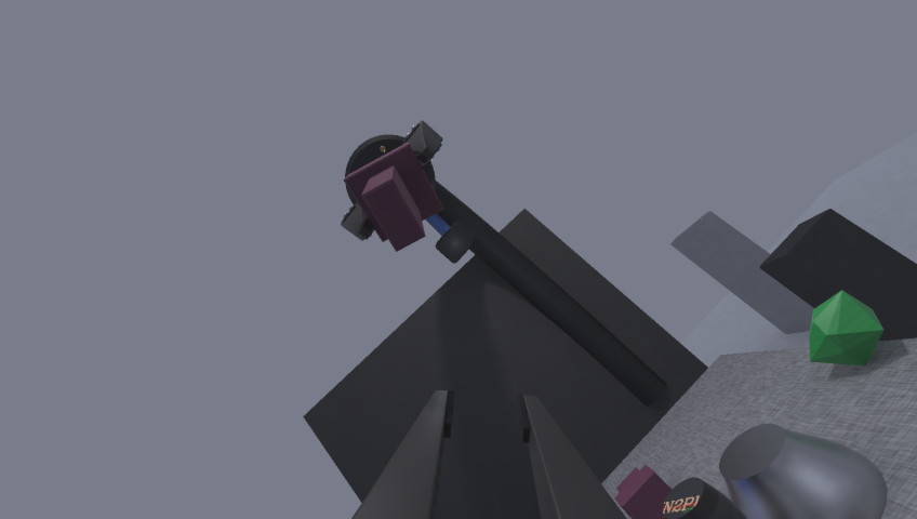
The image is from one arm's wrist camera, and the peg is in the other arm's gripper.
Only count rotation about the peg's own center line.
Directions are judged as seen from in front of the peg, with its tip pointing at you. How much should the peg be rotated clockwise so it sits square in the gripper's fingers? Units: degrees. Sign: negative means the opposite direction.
-22

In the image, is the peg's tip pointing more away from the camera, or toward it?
Toward
